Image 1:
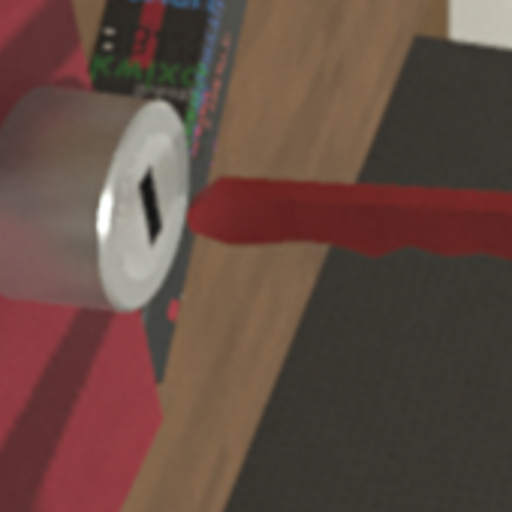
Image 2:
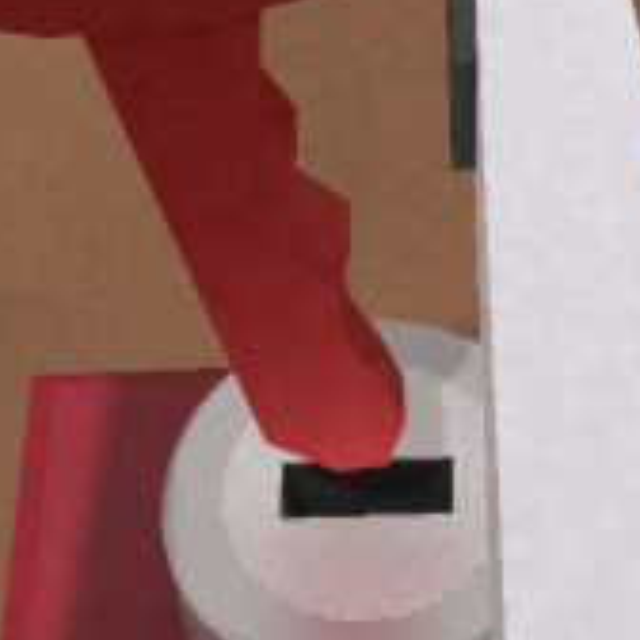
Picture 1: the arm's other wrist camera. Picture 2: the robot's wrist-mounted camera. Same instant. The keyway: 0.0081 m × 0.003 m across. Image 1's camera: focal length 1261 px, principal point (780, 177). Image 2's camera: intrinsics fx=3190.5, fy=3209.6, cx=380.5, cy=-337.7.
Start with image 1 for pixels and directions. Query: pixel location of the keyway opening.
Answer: (150, 206)
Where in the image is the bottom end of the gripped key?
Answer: (192, 213)
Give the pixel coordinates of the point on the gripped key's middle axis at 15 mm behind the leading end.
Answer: (356, 222)
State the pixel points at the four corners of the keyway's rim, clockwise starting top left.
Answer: (150, 162), (162, 227), (150, 249), (137, 184)
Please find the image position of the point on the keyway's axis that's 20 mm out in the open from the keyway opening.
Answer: (372, 235)
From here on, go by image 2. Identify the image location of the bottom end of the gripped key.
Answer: (362, 443)
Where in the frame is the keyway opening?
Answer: (367, 488)
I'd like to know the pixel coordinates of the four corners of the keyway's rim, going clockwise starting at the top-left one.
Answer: (282, 463), (453, 457), (453, 514), (279, 519)
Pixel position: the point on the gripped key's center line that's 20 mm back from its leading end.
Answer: (257, 189)
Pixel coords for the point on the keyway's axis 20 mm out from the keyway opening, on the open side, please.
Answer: (322, 229)
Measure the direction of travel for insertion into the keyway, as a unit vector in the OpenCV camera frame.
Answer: [0.09, 0.72, 0.68]
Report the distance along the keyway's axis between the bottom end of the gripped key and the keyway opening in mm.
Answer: 4 mm
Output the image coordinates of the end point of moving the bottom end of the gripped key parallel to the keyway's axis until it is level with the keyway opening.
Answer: (370, 488)
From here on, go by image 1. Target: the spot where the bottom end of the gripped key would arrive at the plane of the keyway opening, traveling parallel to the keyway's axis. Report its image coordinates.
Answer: (150, 208)
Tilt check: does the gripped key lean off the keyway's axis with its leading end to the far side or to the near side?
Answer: Far side
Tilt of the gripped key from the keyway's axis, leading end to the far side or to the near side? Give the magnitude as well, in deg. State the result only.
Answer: Far side, 6 degrees
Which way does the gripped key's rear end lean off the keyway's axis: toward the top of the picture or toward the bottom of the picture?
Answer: Up
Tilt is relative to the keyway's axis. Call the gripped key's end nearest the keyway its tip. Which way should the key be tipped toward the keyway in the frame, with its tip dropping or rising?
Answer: rising
